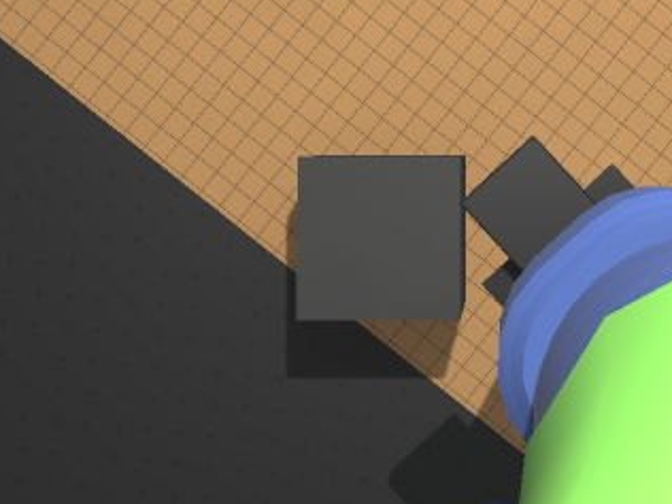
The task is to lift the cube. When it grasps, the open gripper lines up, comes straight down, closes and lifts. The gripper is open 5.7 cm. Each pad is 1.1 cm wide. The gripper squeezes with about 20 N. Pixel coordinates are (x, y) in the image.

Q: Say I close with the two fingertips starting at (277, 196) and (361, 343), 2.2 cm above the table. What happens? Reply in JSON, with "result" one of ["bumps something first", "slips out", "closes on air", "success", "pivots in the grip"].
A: {"result": "slips out"}
